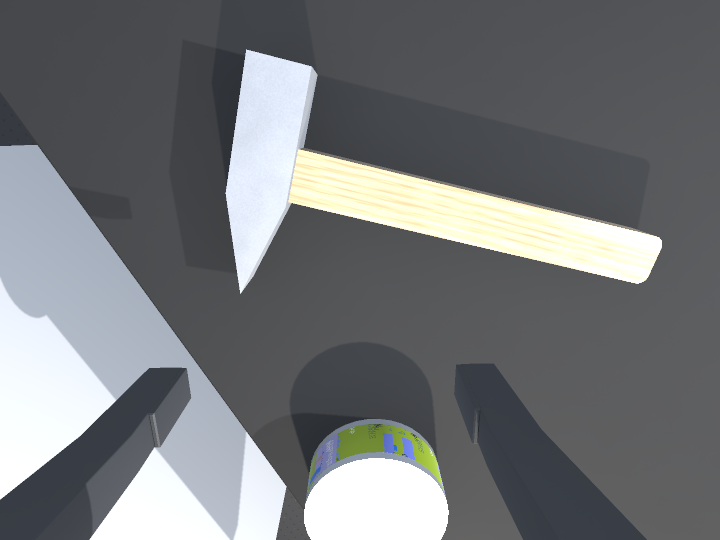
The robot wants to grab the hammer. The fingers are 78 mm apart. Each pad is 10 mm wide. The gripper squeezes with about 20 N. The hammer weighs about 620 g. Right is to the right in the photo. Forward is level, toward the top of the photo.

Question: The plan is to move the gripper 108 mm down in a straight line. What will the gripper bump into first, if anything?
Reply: The hammer
